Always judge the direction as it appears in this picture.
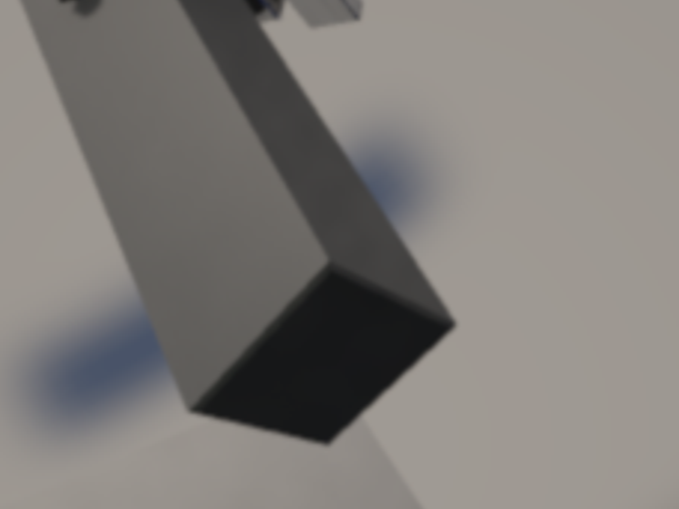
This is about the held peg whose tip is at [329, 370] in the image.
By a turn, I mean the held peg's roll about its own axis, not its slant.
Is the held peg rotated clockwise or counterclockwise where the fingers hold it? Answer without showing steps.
Counterclockwise

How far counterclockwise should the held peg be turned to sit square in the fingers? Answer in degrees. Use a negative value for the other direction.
-10.1
